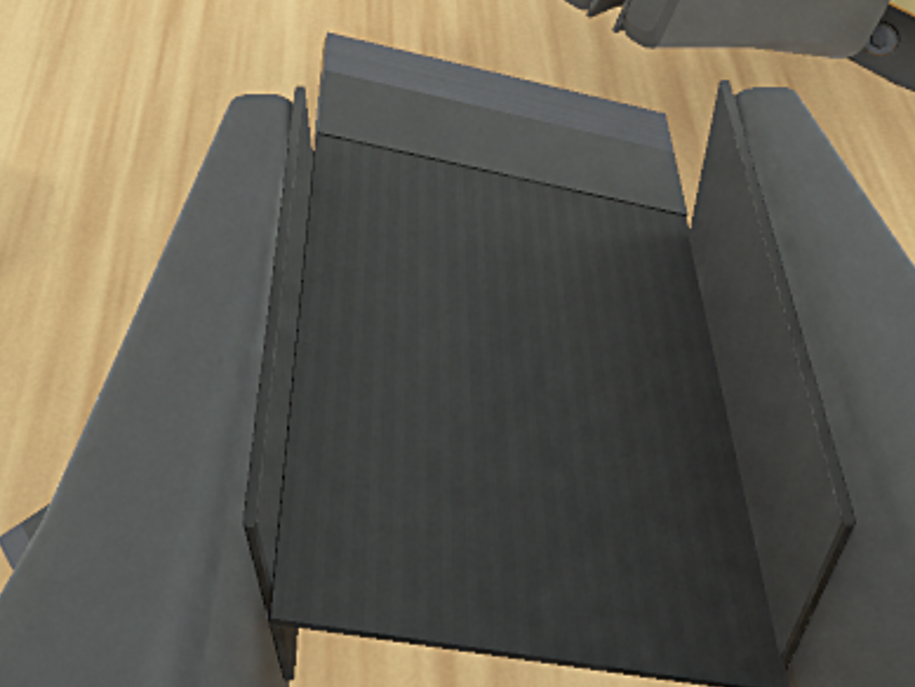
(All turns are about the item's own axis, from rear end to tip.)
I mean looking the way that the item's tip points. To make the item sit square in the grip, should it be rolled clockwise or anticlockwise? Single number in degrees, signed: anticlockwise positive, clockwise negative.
+19
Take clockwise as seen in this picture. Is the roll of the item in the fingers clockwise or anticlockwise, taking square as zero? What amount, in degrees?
19° clockwise
